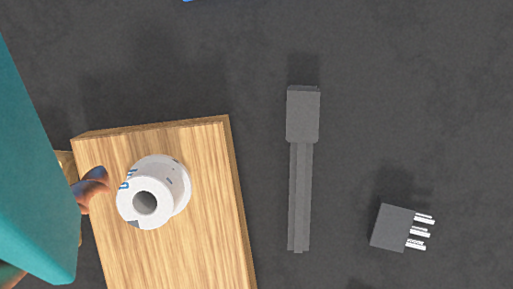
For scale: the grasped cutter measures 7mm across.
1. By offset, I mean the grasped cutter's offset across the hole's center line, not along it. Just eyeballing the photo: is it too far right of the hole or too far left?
It's too far left.
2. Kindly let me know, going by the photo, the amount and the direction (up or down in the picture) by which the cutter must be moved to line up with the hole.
Down, 14 mm
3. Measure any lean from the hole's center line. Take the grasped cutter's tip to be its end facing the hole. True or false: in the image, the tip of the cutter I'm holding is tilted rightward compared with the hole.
False
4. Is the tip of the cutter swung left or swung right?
It's swung left.
